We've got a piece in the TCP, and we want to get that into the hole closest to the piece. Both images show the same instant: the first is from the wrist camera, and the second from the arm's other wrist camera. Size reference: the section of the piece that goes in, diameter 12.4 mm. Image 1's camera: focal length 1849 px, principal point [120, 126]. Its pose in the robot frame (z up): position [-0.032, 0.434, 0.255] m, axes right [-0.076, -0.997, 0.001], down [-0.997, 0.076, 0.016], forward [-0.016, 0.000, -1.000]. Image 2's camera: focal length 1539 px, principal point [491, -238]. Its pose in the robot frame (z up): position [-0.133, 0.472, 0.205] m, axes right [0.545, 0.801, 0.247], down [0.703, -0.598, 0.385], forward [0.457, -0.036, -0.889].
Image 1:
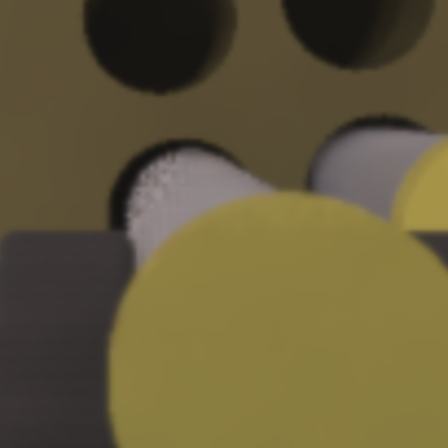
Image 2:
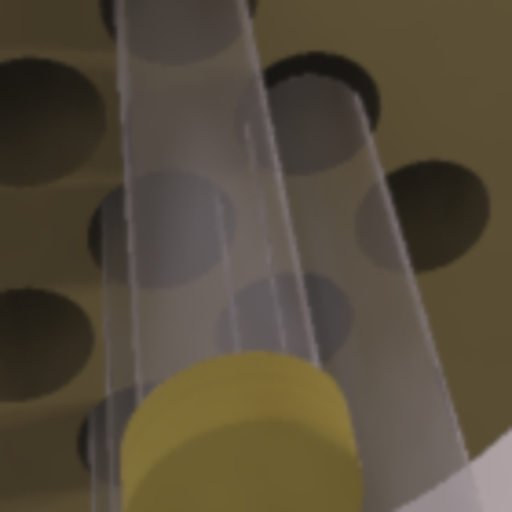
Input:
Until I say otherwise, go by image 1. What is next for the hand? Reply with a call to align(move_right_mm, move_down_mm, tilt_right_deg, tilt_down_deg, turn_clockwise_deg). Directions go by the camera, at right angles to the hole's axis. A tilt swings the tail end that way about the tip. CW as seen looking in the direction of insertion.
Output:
align(-0.7, 0.3, 0, 0, 0)
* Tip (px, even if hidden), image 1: [191, 211]
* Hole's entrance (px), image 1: [183, 214]
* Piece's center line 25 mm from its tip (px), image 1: [202, 229]
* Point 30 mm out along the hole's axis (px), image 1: [196, 237]
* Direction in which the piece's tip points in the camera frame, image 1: [0.00, -0.02, 1.00]
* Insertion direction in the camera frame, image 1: [0.00, -0.02, 1.00]
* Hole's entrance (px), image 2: [308, 114]
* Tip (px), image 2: [304, 121]
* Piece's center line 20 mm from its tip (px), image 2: [334, 248]
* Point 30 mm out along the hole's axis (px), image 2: [357, 318]
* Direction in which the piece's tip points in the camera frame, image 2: [-0.25, -0.38, 0.89]
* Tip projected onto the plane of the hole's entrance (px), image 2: [304, 120]
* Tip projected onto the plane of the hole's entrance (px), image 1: [191, 211]
